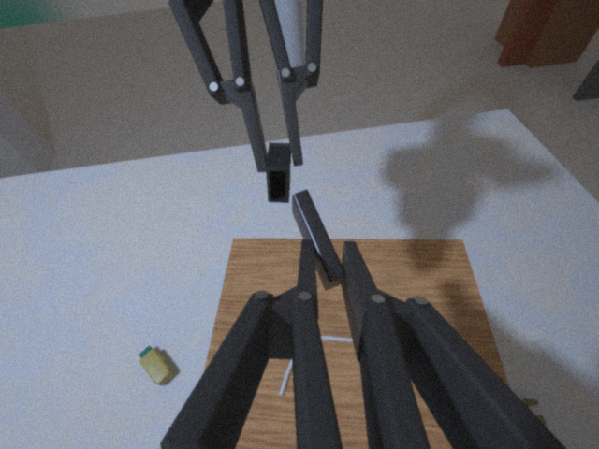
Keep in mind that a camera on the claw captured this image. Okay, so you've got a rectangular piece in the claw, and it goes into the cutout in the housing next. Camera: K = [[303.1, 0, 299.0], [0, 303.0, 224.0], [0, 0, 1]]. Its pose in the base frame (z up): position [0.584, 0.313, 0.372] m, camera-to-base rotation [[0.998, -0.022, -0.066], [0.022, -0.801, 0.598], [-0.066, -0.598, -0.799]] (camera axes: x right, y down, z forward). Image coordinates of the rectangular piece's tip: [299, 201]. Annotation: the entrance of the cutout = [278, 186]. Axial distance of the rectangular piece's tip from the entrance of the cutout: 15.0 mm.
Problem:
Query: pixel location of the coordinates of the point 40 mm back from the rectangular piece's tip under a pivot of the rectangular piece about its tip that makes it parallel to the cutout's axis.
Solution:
[297, 263]
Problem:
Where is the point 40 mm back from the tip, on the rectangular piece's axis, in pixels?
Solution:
[328, 267]
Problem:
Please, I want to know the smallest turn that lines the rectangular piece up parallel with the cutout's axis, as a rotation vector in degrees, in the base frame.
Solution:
[-18, -1, -22]
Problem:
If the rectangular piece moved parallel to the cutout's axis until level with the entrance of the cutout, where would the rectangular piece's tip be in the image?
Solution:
[300, 183]
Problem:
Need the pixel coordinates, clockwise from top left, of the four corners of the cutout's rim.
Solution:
[269, 170], [285, 171], [285, 201], [271, 200]
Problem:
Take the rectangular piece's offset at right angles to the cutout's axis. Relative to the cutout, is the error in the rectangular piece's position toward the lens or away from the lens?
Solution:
Toward the lens
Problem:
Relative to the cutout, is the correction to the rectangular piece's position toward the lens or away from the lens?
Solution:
Away from the lens
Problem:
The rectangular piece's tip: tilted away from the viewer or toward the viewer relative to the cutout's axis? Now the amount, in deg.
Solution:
Toward, 16°
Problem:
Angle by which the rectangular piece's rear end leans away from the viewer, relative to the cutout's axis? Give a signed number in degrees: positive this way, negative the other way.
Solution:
+16
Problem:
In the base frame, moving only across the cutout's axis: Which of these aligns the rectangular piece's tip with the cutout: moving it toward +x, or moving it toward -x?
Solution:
-x
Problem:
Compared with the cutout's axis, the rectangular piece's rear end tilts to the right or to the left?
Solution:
Right
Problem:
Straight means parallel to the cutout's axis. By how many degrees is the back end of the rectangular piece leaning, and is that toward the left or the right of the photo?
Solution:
24°, toward the right.
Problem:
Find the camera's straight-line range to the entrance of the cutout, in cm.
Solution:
18.3 cm
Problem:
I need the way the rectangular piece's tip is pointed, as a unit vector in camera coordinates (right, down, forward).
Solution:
[-0.37, -0.87, 0.34]
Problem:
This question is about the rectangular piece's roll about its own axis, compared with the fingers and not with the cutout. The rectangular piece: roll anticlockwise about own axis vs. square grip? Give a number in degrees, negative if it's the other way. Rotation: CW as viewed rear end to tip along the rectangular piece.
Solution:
0
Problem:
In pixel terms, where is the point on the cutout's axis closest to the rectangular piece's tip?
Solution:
[276, 205]
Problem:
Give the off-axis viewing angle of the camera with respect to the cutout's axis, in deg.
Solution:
44°
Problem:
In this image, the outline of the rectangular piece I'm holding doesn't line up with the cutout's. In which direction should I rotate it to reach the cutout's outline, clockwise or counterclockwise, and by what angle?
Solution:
Clockwise, 3°.
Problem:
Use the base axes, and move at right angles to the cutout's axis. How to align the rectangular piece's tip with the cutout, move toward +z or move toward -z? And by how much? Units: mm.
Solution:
-z, 2.5 mm
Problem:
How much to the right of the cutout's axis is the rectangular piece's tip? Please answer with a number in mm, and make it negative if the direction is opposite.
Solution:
+12.8
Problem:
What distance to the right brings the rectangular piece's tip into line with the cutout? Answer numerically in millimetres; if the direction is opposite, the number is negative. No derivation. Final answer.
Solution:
-12.8
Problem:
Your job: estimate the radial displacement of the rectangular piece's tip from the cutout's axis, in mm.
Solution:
13.5 mm
